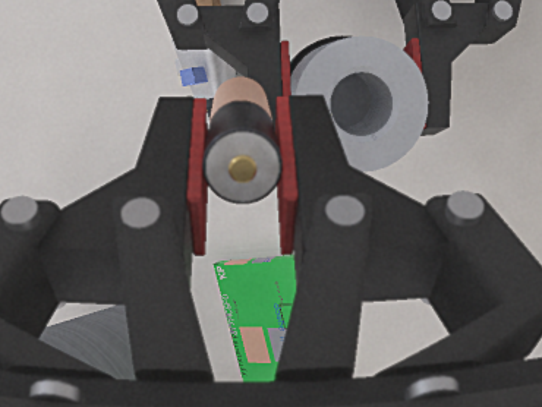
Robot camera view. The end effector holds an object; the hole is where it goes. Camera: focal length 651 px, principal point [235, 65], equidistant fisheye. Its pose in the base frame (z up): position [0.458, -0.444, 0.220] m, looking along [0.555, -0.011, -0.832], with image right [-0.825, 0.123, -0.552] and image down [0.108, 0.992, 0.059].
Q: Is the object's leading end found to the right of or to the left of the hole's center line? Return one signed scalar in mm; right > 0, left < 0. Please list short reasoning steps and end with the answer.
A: Tip at [240, 103], hole at [362, 104]
Gap along the axis ≈ 1.7 mm
Pushed straight in, it lands at [240, 102]
Its miss has a component of 123.0 px left
Scale that way ≈ 5.0 px/mm
Offset = 123.0 / 5.0 = 24.6 mm
Answer: -24.6
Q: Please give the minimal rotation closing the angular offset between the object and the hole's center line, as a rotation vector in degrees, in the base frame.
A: [7, -1, 5]
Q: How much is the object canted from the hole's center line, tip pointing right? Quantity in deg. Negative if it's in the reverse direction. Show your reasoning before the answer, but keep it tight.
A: Tip at [240, 103]
30 mm back along its center line: [241, 140]
If it were straight, that would be at [240, 112]
The difference has a component of 1.4 px right
At about 6.67 px/mm, that's 1.4 / 6.67 = 0.2 mm
Its rear end leans asin(0.2 / 30) = 0° that way
Answer: 0
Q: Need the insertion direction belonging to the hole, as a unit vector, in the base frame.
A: [0.55, 0.00, -0.83]
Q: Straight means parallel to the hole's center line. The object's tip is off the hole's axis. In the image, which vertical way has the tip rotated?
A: Up
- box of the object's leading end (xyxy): [214, 77, 265, 127]
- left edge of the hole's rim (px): [330, 104]
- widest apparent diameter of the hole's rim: 65 px
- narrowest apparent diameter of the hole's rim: 63 px
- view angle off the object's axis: 11 deg
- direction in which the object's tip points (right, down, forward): [0.00, -0.13, 0.99]
